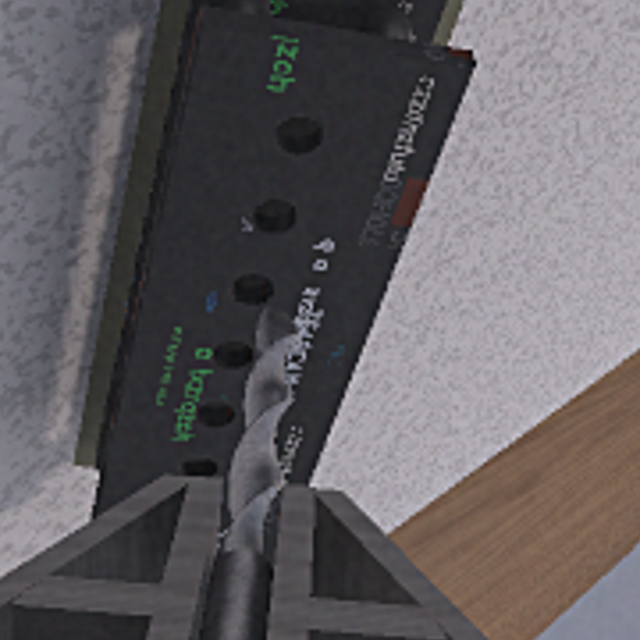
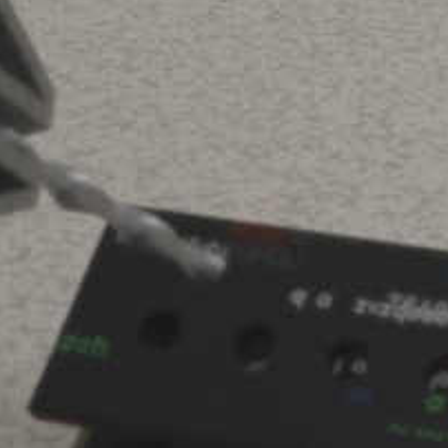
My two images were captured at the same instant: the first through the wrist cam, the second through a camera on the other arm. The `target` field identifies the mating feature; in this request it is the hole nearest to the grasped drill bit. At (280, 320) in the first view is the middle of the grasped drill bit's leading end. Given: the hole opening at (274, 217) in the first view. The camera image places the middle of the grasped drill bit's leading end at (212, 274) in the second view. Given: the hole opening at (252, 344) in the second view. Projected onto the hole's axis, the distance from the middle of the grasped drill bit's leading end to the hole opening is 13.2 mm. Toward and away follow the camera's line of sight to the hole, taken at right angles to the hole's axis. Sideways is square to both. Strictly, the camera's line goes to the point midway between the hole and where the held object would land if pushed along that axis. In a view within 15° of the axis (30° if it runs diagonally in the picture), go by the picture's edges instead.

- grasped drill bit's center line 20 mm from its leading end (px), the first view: (259, 464)
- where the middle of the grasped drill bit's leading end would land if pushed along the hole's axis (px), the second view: (254, 343)
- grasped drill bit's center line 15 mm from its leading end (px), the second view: (108, 211)
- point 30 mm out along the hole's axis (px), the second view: (149, 175)
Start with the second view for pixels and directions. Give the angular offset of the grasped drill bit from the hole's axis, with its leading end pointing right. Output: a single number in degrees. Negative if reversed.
20
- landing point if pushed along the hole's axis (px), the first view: (274, 219)
